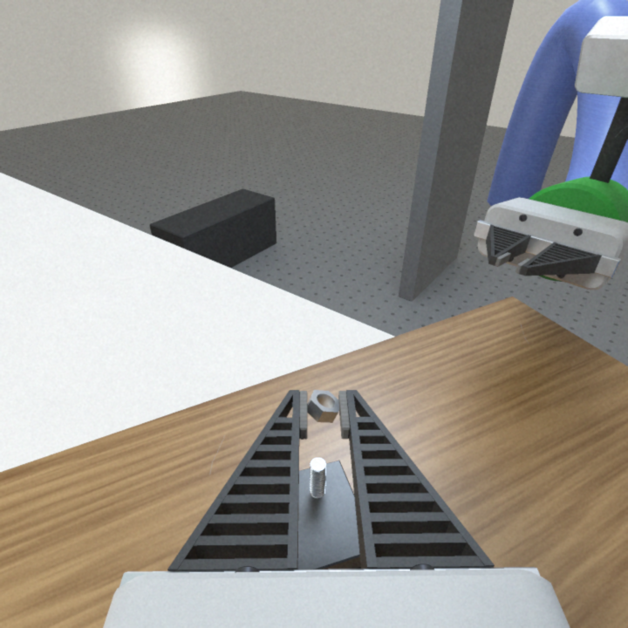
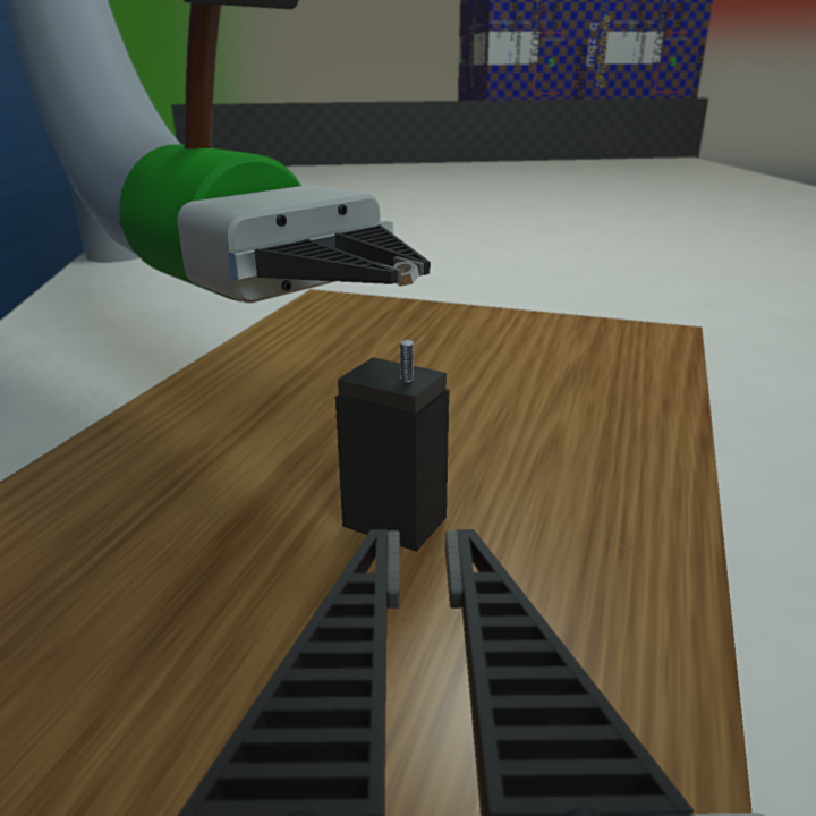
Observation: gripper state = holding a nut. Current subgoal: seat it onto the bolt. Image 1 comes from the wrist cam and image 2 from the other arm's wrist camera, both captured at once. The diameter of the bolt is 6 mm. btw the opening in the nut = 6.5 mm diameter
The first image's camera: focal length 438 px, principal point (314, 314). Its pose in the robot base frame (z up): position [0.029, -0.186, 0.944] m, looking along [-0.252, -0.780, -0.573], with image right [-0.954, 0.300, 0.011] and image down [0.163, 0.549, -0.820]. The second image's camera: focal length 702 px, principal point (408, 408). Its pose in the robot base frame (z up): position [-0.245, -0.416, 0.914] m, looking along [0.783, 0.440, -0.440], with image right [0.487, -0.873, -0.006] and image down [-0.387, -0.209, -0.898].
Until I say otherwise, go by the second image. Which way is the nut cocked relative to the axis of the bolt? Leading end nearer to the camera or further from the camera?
Further

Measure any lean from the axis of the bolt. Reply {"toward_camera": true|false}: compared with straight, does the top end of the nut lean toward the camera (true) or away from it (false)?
{"toward_camera": true}

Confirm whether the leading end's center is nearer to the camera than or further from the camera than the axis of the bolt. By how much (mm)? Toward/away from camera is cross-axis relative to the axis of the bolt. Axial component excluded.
0 mm

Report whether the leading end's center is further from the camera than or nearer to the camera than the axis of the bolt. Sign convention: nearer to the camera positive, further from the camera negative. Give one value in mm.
0

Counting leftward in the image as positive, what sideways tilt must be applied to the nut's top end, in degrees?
-11°
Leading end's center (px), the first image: (320, 412)
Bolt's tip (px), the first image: (318, 464)
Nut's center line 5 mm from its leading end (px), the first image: (325, 400)
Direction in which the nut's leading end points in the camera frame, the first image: [-0.37, 0.81, 0.45]
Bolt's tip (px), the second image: (406, 342)
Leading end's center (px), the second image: (405, 278)
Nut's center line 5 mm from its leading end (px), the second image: (403, 268)
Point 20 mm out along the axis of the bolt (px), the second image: (406, 296)
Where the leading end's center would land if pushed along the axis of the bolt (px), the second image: (406, 342)
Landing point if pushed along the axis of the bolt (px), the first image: (318, 464)

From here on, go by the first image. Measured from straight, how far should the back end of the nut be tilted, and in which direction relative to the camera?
7°, toward the camera
